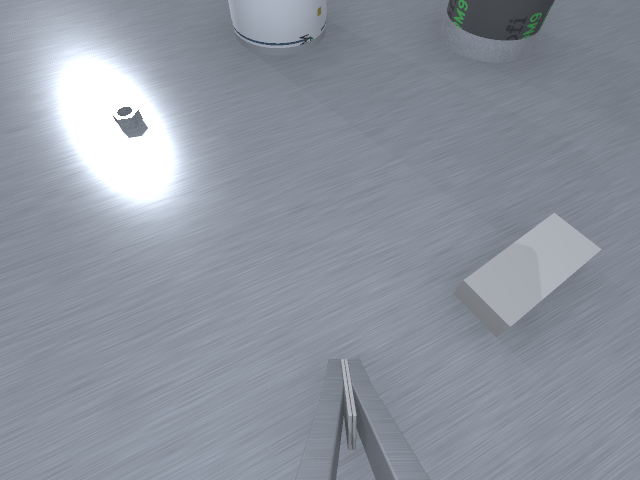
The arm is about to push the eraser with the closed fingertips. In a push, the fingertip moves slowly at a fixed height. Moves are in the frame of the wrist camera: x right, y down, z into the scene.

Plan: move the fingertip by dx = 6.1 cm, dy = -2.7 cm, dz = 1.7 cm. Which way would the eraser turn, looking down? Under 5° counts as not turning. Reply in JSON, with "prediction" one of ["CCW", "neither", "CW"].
{"prediction": "neither"}
